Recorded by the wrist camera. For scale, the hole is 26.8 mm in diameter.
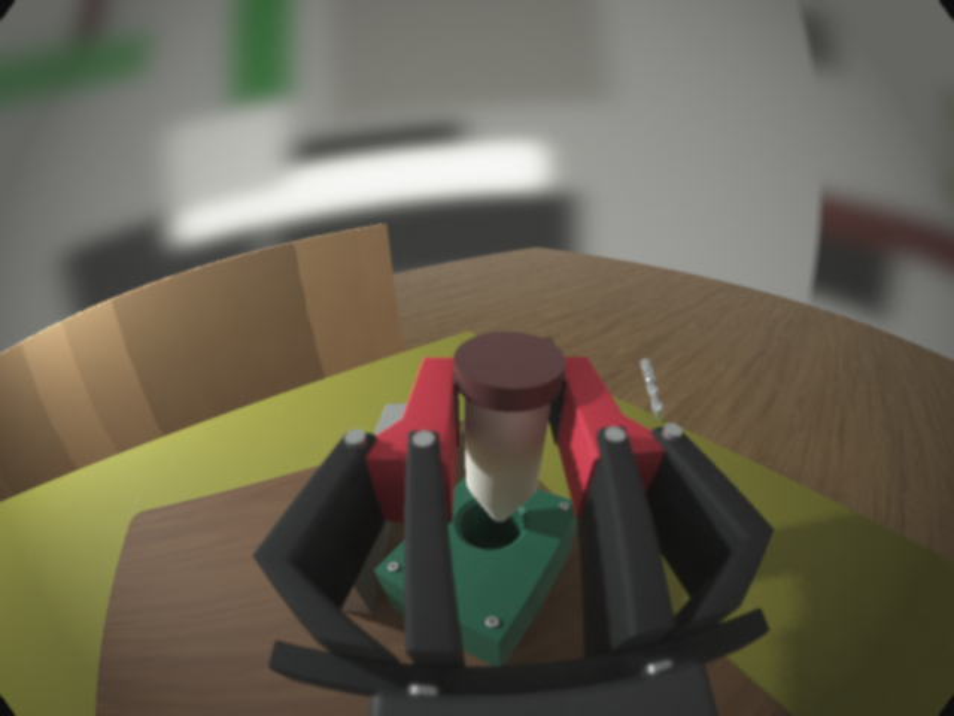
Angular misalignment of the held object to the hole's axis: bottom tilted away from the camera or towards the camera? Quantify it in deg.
5° away
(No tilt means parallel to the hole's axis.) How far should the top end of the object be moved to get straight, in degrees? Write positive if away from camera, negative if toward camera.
+5°
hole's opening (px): (491, 521)
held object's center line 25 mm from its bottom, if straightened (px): (497, 471)
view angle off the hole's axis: 39°
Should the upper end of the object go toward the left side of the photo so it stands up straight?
Yes
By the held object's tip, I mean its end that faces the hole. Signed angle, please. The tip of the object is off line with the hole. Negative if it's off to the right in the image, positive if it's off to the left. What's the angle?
4°
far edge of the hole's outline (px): (490, 498)
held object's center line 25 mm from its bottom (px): (502, 476)
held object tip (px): (499, 515)
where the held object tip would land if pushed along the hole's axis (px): (499, 517)
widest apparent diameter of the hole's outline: 65 px
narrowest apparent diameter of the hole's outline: 49 px
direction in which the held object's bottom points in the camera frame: [0.00, 0.86, 0.50]
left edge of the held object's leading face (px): (491, 515)
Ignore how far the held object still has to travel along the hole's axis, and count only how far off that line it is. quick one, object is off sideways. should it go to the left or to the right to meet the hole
to the left
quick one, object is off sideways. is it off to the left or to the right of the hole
to the right
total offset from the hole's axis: 4.0 mm
